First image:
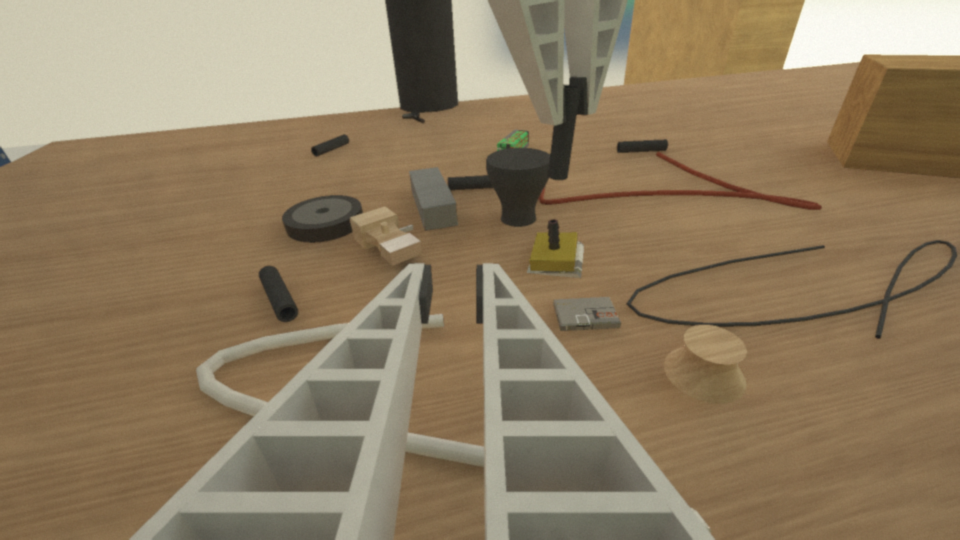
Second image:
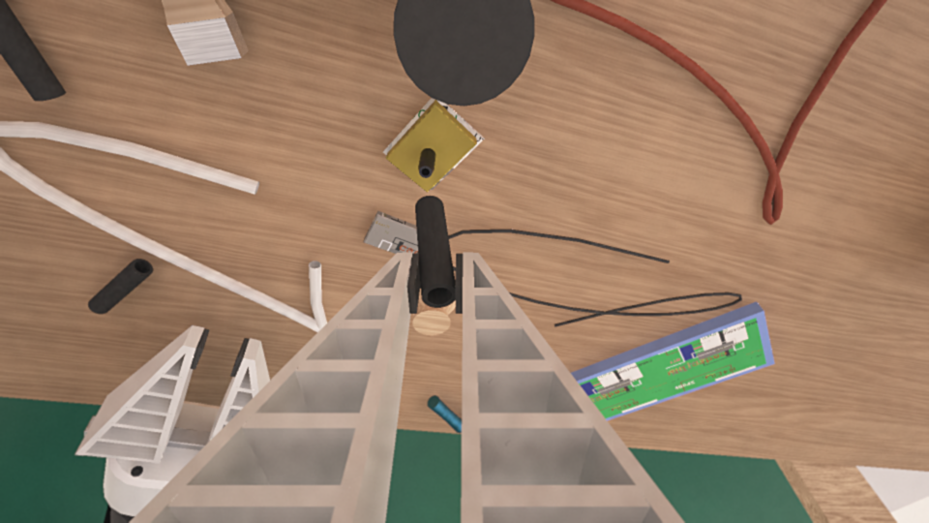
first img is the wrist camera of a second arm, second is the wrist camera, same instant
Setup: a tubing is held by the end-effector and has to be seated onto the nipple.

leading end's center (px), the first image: (557, 177)
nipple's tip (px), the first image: (553, 221)
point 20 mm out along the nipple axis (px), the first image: (551, 185)
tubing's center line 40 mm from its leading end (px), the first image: (568, 91)
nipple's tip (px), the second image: (425, 172)
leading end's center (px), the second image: (429, 206)
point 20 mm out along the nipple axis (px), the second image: (421, 197)
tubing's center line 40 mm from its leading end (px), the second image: (438, 290)
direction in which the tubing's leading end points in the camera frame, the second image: [-0.12, -0.68, 0.72]
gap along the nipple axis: 0.024 m
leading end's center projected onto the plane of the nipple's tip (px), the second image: (433, 175)
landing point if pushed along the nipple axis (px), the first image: (559, 220)

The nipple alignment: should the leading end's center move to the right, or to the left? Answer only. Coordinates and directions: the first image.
left

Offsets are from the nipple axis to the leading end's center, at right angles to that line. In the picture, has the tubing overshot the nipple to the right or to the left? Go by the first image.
It has overshot to the right.

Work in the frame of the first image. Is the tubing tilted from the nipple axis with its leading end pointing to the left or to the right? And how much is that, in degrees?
left, 9 degrees

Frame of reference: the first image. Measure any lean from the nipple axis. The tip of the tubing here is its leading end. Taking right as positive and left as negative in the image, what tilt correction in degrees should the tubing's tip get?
9°

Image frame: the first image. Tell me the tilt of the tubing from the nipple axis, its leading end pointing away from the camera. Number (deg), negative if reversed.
0

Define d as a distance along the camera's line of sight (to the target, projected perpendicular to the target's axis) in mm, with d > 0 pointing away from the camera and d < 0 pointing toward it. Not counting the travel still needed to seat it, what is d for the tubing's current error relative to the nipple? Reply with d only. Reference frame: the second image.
1
